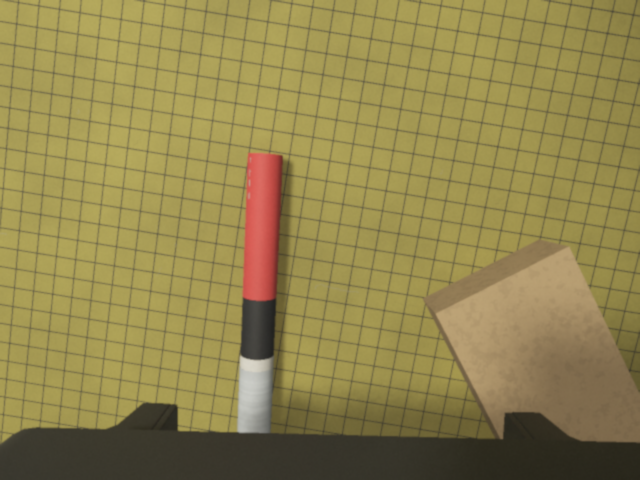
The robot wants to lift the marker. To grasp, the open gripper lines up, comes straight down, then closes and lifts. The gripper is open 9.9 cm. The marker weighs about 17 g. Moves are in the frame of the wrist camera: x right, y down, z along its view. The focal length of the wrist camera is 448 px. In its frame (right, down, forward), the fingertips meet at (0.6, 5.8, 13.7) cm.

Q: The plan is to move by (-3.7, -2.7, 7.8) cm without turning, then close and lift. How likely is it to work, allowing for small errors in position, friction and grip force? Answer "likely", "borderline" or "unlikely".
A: likely
